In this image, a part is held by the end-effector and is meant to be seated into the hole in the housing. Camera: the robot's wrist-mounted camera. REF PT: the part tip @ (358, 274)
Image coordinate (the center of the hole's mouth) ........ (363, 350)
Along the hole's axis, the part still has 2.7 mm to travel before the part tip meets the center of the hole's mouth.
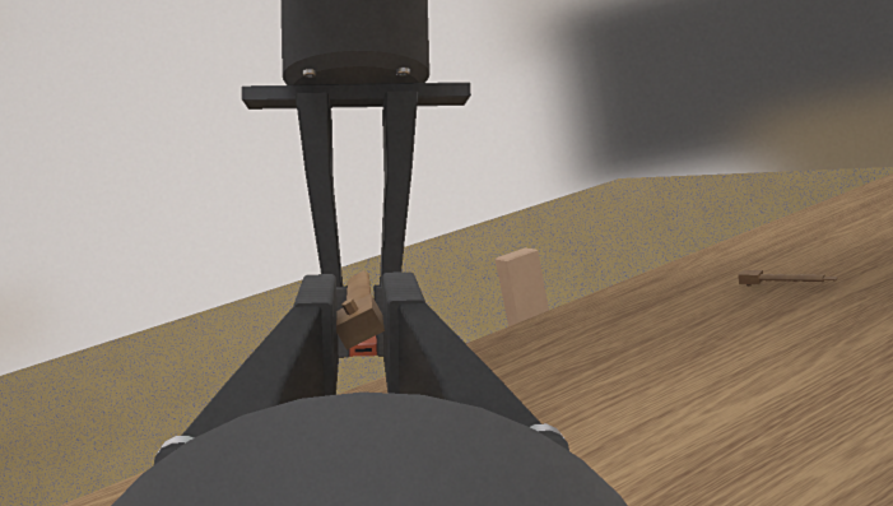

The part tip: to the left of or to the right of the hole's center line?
left

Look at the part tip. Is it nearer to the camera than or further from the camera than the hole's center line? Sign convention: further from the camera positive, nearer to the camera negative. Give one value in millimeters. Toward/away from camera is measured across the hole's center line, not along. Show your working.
Tip at (358, 274), hole at (363, 350)
Gap along the axis ≈ 2.7 mm
Pushed straight in, it lands at (358, 272)
Its miss has a component of 77.4 px nearer to the camera
Scale that way ≈ 2.61 px/mm
Offset = 77.4 / 2.61 = 29.7 mm
So: -29.7

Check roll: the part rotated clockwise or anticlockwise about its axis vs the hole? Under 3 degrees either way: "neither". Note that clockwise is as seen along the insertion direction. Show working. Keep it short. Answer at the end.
Across its tip, its midline runs from (351, 278) to (365, 271)
Matched to the hole, that would run from (350, 275) to (366, 274)
So it's rolled about 27° anticlockwise
So: anticlockwise

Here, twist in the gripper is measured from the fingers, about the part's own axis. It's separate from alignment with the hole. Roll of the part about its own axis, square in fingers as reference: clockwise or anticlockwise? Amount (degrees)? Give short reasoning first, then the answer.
Across its tip, its midline runs from (351, 278) to (365, 271)
Square in the fingers, that would run from (350, 275) to (366, 274)
So it's rolled about 27° anticlockwise
So: 27 degrees anticlockwise

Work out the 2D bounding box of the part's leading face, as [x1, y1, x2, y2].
[350, 269, 366, 279]

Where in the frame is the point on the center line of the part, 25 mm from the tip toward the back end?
(358, 294)

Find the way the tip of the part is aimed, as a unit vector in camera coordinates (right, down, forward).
[-0.03, -0.22, 0.98]

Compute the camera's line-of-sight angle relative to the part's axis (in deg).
14

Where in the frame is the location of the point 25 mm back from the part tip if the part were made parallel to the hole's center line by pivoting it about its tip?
(358, 294)
